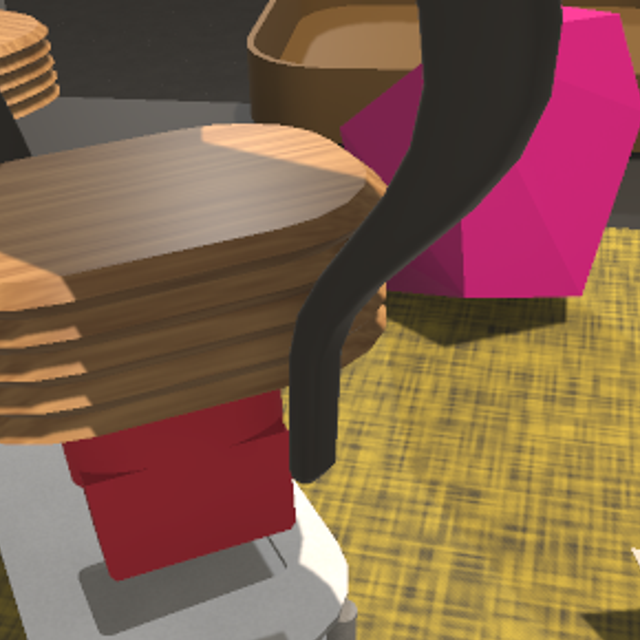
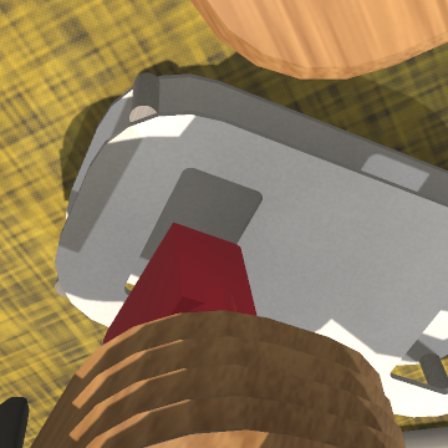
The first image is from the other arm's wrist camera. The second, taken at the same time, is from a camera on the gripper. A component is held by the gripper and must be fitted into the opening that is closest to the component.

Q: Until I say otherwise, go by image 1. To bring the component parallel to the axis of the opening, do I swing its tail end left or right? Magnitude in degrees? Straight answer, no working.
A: right, 1.1°
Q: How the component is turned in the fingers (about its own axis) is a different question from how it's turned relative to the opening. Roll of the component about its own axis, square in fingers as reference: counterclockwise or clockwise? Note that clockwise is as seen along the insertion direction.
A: clockwise
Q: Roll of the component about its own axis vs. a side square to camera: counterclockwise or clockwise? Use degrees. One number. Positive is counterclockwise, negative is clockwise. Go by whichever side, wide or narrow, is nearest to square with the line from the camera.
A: +9.3
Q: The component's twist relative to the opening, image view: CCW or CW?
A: CW
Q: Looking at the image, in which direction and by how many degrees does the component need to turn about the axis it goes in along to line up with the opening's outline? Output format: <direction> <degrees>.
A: counterclockwise 3.6
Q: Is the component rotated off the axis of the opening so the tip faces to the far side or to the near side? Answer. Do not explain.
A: near side
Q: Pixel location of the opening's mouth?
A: [182, 570]
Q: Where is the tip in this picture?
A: [195, 530]
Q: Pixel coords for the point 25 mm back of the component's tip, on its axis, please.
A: [169, 393]
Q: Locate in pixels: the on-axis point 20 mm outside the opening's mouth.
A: [166, 481]
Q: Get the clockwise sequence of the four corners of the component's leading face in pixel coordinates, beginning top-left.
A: [100, 532], [266, 485], [292, 529], [116, 581]
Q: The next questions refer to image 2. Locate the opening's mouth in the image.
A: [190, 245]
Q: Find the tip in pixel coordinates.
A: [169, 289]
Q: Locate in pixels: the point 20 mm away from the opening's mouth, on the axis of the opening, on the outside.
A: [192, 320]
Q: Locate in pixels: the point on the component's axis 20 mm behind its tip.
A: [177, 380]
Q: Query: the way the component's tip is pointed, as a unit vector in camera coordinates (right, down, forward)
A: [-0.09, -0.53, 0.84]
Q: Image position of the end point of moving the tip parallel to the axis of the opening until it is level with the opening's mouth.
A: [169, 249]
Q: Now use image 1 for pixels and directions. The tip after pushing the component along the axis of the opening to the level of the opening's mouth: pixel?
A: [202, 579]
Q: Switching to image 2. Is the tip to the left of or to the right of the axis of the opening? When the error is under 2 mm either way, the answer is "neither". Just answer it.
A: left
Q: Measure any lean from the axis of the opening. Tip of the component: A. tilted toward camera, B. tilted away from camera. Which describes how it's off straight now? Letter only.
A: A
